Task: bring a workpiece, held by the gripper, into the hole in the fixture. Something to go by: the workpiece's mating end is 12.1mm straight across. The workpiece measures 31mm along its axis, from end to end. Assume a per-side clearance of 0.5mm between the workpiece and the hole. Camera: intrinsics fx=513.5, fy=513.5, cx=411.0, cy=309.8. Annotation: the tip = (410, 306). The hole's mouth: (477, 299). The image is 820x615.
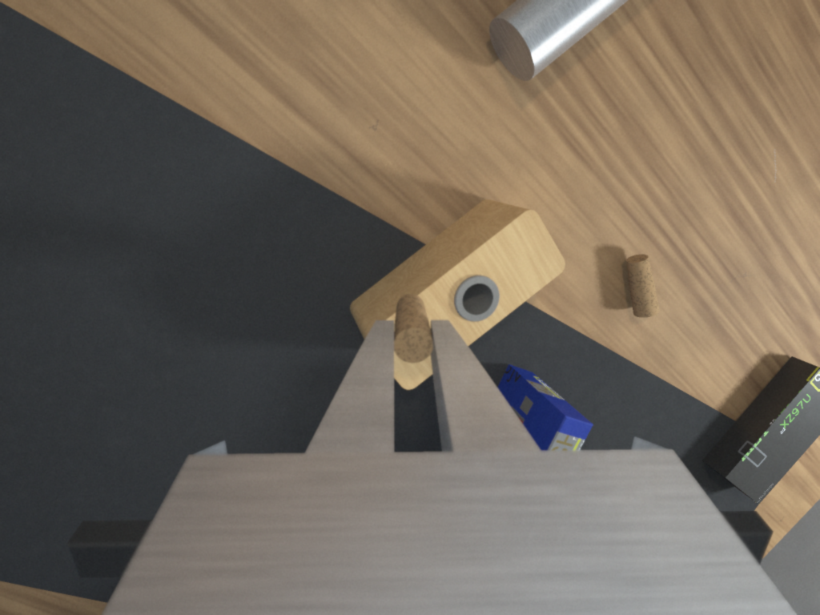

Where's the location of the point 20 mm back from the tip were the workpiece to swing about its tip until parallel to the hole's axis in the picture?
(425, 323)
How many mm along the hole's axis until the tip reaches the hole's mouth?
2.5 mm
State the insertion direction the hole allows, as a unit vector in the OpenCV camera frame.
[-0.26, -0.29, 0.92]
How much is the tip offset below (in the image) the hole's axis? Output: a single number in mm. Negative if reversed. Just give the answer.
0.0
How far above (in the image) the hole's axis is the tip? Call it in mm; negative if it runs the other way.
0.0
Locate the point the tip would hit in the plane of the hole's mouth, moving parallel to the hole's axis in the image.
(408, 304)
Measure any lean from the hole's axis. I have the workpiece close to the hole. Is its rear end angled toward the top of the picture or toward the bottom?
Bottom
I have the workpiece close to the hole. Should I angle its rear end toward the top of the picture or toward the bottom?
Top
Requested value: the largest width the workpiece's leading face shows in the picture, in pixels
28 px
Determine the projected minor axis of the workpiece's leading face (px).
25 px
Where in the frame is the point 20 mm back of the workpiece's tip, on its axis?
(412, 330)
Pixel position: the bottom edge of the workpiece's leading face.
(410, 319)
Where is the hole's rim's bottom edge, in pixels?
(477, 314)
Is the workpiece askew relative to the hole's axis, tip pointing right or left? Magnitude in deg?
Right, 12.9 deg
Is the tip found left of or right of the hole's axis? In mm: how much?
Left, 28.1 mm
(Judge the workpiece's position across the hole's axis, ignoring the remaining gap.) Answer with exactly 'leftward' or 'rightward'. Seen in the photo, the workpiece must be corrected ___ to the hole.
rightward
